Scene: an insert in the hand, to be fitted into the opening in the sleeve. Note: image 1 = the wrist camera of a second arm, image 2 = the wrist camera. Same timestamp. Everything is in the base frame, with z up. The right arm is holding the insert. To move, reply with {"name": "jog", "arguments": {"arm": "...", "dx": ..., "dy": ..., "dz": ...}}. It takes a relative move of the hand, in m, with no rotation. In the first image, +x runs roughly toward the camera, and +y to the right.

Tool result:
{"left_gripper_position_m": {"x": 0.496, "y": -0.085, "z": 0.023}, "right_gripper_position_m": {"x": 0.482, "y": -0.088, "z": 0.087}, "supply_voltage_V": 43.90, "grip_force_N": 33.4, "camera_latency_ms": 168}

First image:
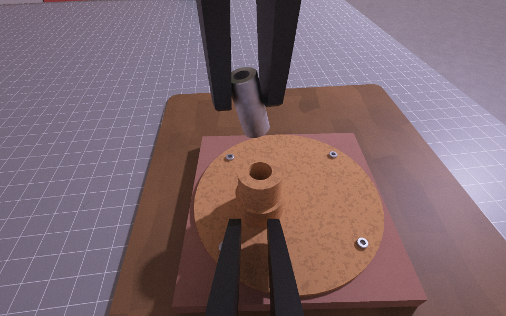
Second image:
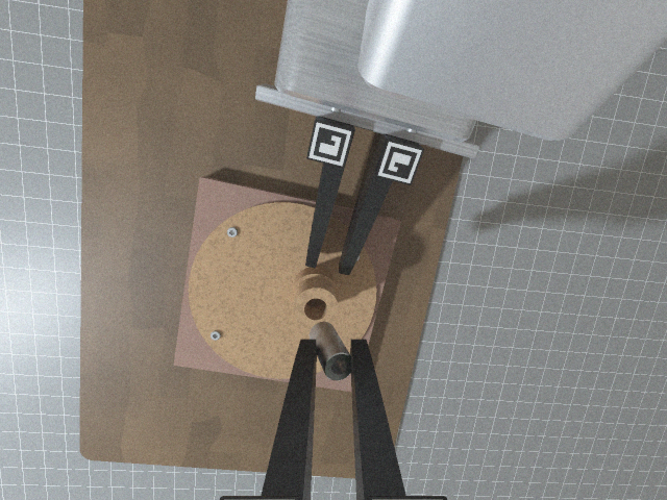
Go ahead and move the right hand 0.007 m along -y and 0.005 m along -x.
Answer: {"name": "jog", "arguments": {"arm": "right", "dx": -0.005, "dy": -0.007, "dz": 0.000}}
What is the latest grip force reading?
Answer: 33.4 N
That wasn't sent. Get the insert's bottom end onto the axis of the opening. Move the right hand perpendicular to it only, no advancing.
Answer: {"name": "jog", "arguments": {"arm": "right", "dx": -0.001, "dy": 0.002, "dz": 0.000}}
